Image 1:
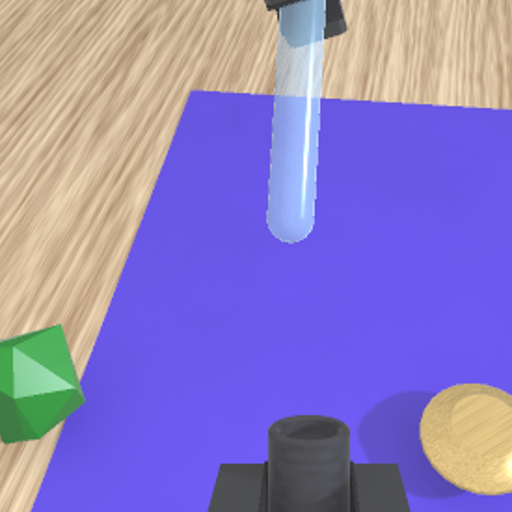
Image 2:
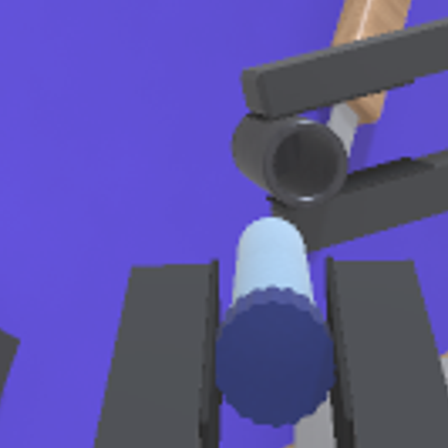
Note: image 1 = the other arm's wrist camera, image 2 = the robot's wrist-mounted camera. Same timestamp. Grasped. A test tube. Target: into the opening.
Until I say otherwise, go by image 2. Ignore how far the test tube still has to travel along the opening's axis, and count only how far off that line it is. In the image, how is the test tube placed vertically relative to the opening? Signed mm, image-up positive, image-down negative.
-6.3 mm
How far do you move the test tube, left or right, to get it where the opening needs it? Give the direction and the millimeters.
11.6 mm right
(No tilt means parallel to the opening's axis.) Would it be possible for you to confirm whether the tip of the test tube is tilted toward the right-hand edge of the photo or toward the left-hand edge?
It is tilted toward the right-hand edge.
